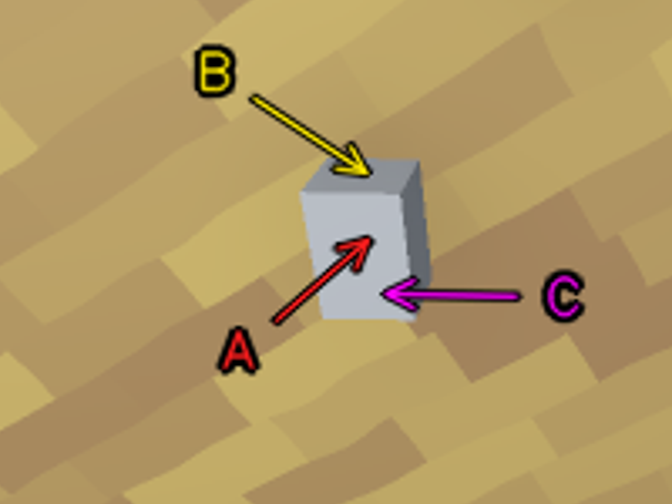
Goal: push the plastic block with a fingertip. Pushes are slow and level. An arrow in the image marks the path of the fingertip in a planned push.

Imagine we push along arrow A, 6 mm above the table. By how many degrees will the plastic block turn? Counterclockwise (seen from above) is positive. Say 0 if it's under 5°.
36
